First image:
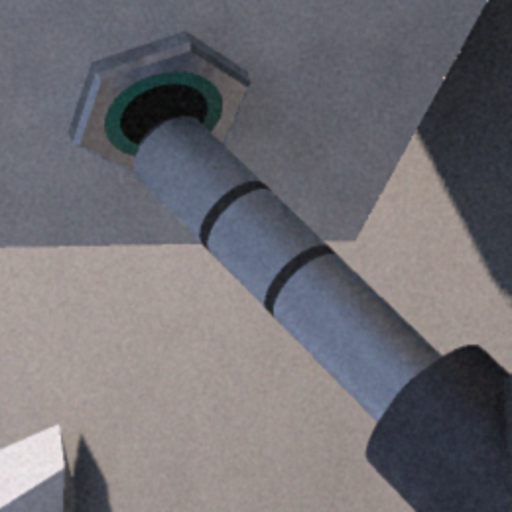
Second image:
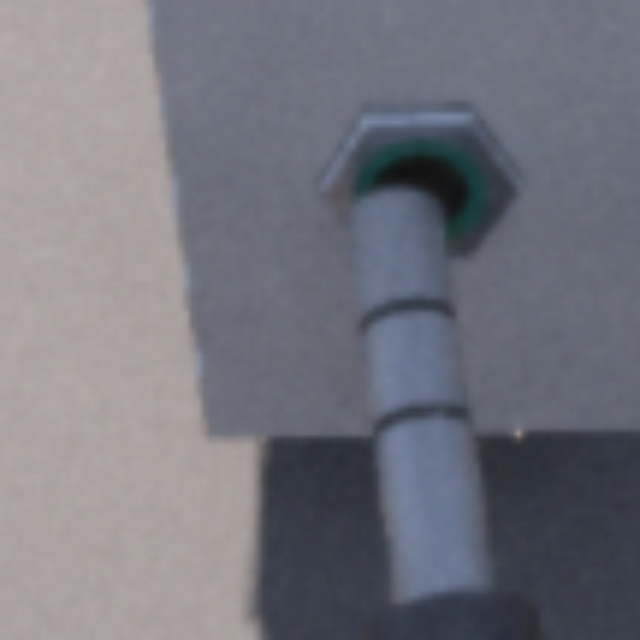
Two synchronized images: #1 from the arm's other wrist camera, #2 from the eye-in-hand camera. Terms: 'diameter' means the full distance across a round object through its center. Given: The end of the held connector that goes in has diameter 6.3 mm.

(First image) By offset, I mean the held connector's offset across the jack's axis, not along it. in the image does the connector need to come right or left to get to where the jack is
right
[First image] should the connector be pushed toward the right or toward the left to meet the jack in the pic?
toward the right
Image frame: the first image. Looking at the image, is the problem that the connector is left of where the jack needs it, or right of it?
It's left of it.
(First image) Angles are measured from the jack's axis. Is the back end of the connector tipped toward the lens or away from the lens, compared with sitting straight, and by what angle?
Away from the lens, 4°
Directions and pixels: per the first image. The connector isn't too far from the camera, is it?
Yes, it is.
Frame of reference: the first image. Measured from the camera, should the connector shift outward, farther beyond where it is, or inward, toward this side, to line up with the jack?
Inward
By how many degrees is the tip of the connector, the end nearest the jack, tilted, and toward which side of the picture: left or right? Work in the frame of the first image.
20° to the left
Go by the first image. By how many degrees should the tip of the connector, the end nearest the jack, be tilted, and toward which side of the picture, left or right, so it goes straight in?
20° to the right
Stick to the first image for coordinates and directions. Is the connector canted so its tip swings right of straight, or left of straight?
Left
